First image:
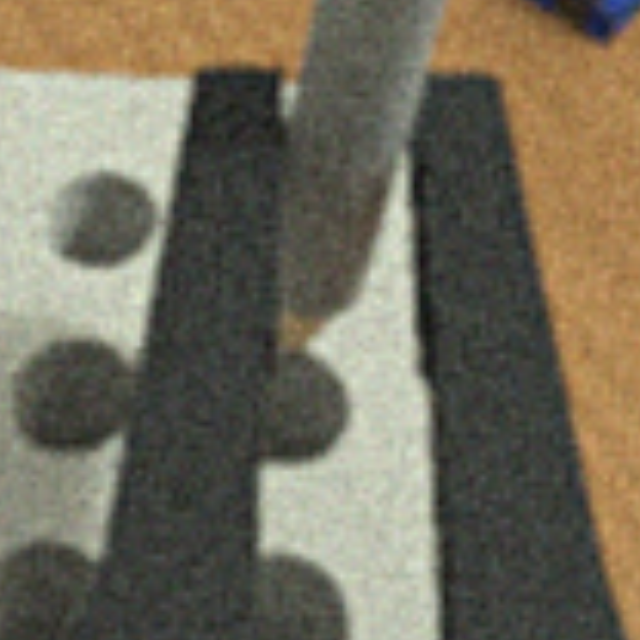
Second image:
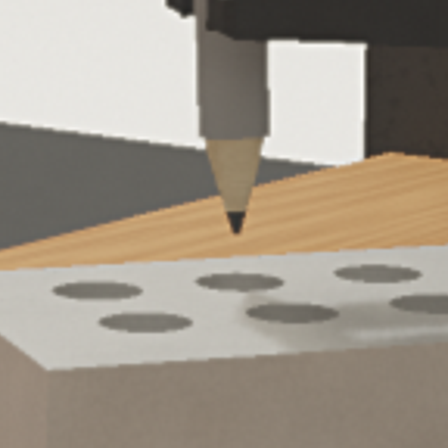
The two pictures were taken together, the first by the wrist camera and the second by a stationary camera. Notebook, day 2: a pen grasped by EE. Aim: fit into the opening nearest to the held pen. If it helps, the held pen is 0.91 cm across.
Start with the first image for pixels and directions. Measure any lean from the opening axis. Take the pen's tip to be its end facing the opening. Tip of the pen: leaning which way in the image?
Left
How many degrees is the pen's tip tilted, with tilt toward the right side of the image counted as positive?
-6°
